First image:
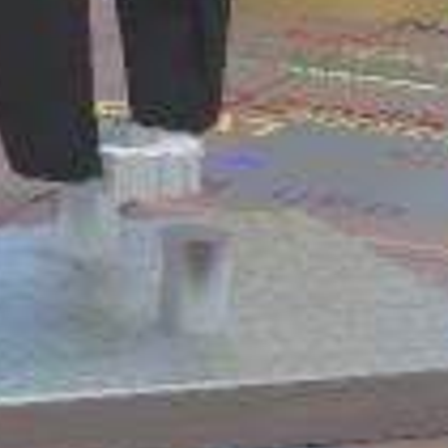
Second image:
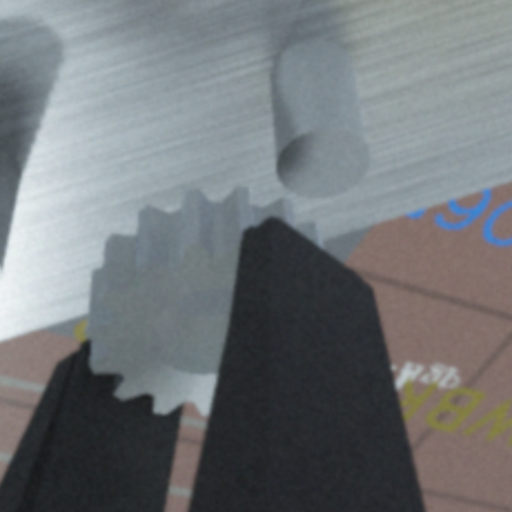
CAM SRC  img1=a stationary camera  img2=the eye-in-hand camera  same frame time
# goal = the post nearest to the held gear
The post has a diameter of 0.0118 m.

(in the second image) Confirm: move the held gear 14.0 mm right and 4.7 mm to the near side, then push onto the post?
Yes. It's already straight, so go ahead.
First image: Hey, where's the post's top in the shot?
[194, 232]
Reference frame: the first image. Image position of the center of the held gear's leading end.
[116, 181]
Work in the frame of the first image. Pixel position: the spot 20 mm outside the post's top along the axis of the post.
[200, 116]
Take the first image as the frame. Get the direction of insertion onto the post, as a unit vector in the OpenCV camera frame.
[-0.06, 0.97, 0.23]
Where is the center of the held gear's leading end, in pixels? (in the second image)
[212, 274]
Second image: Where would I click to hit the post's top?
[323, 164]
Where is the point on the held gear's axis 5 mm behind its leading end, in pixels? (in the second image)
[213, 313]
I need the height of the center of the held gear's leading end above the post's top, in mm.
9.8
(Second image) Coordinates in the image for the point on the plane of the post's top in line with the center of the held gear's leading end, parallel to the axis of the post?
[212, 204]
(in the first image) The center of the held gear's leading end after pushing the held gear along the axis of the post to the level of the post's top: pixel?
[113, 239]
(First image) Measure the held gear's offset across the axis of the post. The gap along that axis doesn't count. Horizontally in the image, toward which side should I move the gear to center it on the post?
The right.
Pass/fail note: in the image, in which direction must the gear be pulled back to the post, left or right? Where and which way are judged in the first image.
Right
